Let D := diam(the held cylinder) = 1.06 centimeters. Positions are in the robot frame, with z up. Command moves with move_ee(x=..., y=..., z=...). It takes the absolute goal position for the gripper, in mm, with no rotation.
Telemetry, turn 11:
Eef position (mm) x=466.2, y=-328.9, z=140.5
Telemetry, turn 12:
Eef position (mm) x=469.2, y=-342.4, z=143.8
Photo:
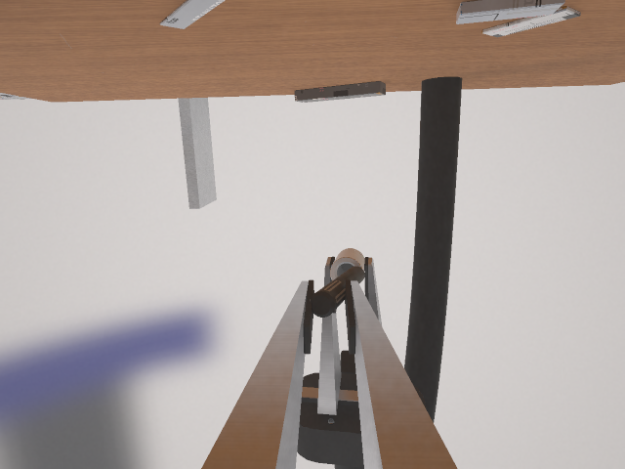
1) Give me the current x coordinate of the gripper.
469.2
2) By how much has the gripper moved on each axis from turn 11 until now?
x=3.0, y=-13.5, z=3.3
